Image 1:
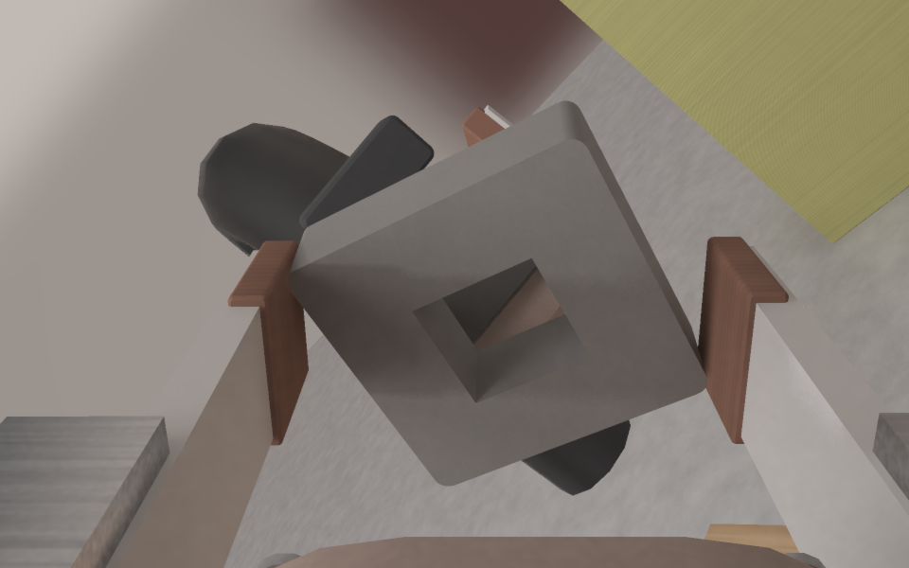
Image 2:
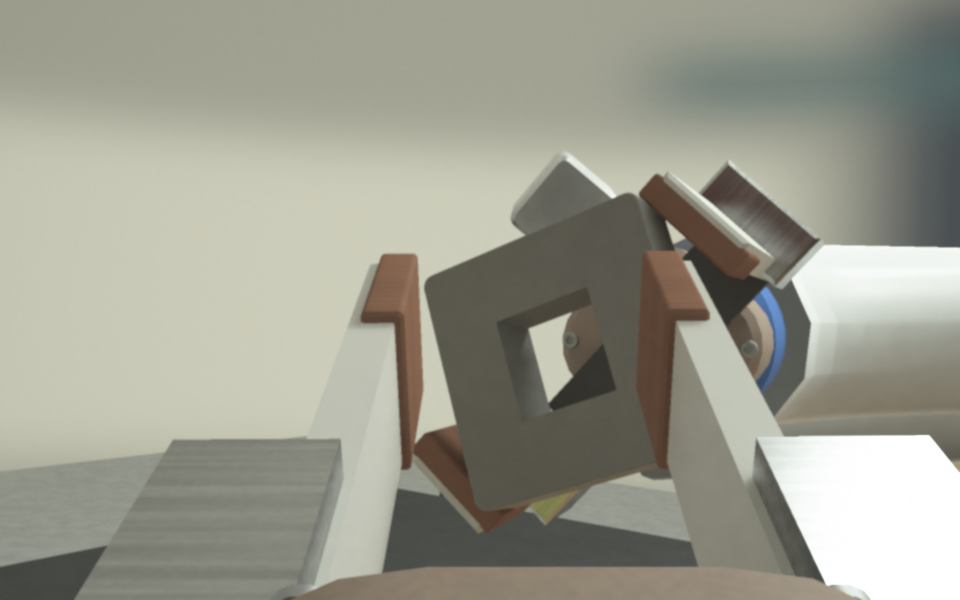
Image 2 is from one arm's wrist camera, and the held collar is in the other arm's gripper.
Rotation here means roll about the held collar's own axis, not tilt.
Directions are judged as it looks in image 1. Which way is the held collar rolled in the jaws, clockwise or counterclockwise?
counterclockwise
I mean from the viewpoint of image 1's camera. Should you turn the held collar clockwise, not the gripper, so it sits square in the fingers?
yes
